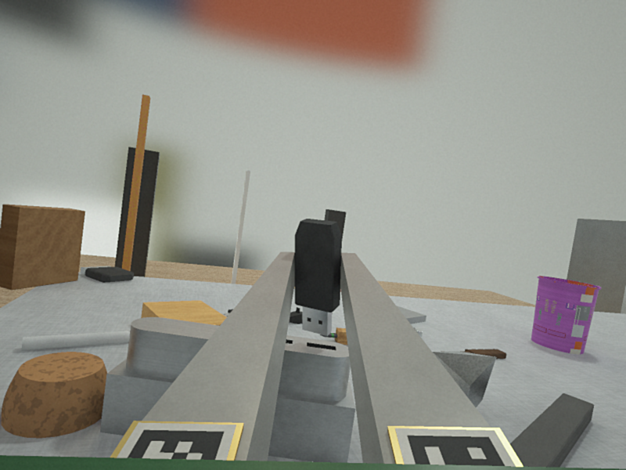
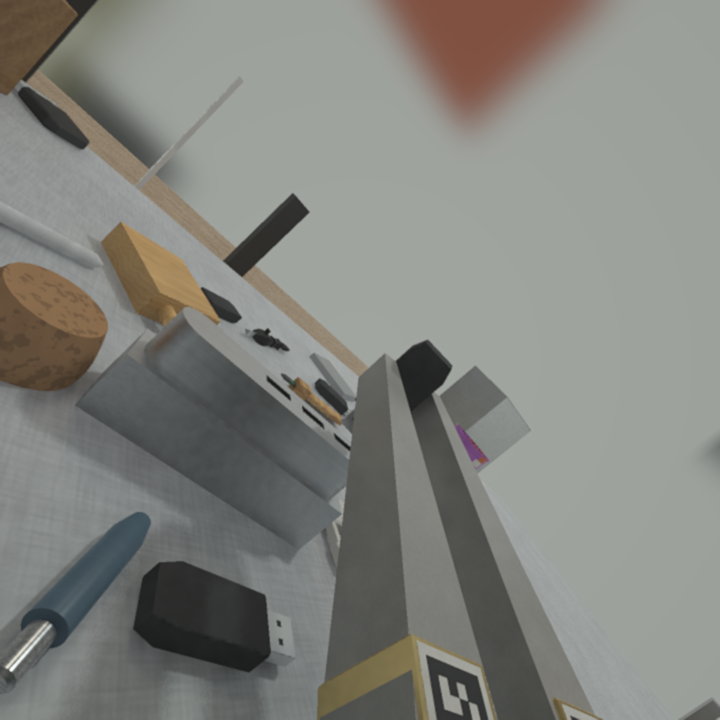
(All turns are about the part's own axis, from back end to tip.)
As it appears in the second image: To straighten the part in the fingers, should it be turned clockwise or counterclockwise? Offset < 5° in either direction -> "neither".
counterclockwise
